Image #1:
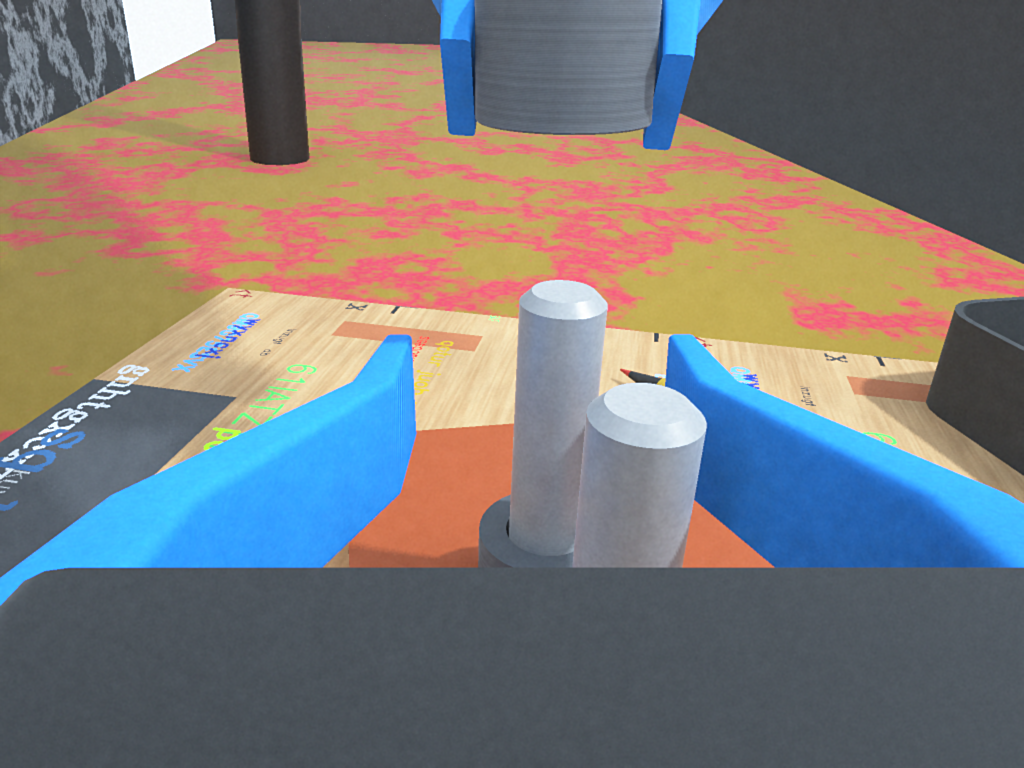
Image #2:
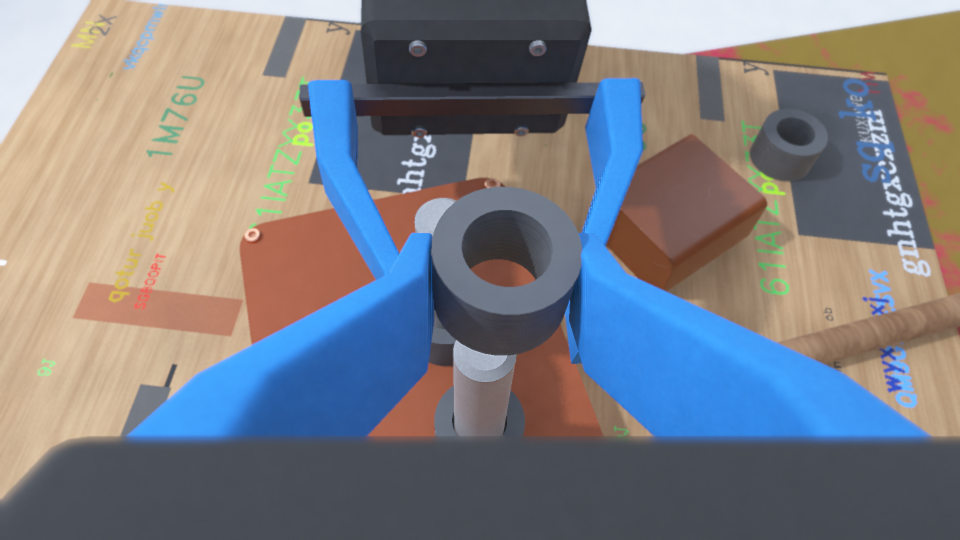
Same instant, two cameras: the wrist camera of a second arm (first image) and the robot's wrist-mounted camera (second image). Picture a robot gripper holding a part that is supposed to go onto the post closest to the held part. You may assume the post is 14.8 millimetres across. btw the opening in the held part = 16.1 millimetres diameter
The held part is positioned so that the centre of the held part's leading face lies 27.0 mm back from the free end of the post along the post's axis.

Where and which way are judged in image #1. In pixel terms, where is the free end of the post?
(564, 291)

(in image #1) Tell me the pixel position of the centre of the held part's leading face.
(563, 121)

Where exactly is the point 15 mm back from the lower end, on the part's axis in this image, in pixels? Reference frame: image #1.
(567, 12)

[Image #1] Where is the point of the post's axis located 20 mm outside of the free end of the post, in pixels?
(572, 169)

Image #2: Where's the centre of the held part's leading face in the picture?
(499, 294)

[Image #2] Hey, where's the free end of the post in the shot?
(485, 348)

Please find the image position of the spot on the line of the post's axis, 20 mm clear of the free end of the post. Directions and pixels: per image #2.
(488, 307)

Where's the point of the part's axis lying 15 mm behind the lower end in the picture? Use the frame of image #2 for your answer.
(506, 254)

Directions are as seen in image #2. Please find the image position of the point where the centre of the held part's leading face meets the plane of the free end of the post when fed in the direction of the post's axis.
(493, 351)

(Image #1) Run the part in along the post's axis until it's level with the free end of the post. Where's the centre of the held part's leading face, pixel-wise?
(552, 288)

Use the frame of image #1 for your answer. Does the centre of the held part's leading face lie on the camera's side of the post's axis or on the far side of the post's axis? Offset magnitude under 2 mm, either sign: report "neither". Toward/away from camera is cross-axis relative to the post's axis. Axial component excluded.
neither

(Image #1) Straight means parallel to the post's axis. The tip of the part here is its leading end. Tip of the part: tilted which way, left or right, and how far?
2° to the right

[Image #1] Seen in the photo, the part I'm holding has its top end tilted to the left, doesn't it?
Yes

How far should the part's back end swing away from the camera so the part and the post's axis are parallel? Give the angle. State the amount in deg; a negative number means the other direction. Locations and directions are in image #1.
-1

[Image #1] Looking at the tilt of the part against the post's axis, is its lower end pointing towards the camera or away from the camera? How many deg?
towards, 1°

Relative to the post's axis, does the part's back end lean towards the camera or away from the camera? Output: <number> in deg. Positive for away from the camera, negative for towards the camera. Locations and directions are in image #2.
-1

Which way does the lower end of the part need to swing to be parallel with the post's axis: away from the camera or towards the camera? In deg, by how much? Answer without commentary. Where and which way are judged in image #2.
towards, 1°
